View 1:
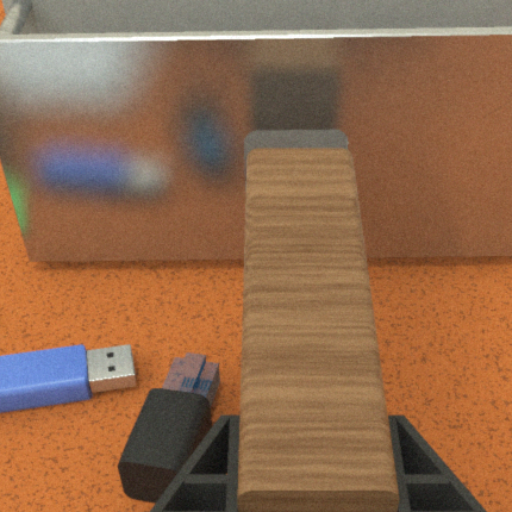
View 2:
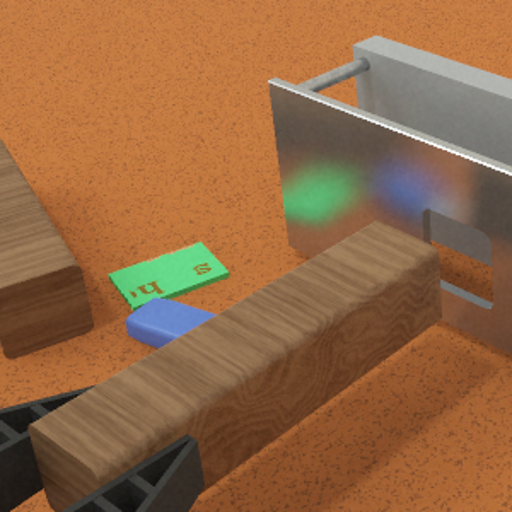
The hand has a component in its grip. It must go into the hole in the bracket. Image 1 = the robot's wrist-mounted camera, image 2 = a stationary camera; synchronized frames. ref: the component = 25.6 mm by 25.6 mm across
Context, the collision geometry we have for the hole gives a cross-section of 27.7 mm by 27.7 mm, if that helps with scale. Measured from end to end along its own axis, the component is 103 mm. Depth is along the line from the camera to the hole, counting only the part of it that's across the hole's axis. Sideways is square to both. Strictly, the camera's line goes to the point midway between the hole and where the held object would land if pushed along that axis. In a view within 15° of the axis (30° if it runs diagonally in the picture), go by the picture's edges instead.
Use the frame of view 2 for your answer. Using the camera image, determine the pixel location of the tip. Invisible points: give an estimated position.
(407, 270)
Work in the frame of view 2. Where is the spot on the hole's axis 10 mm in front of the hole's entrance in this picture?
(434, 274)
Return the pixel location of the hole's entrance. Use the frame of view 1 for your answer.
(295, 178)
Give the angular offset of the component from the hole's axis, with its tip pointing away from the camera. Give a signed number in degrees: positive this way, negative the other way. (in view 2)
0
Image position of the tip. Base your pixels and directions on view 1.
(298, 196)
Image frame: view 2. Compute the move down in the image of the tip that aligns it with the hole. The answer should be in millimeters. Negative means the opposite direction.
+5.3
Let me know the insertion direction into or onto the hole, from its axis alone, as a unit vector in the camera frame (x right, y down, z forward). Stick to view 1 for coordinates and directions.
[0.00, -0.77, 0.64]
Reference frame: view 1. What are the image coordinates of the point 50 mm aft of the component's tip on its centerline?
(304, 328)
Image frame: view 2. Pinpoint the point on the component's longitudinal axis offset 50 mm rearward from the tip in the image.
(267, 362)
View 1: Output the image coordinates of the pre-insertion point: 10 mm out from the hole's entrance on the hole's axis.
(296, 198)
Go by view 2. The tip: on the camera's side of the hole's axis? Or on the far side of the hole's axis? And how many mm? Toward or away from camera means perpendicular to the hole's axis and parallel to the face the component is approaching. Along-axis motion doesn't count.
Camera's side, 5.3 mm
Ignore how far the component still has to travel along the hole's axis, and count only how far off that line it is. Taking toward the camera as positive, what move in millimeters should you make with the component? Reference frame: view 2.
-5.3 mm
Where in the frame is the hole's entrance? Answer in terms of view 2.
(457, 258)
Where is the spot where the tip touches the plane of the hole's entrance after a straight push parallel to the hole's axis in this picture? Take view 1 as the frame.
(296, 152)
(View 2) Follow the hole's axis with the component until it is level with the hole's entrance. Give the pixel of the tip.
(456, 238)
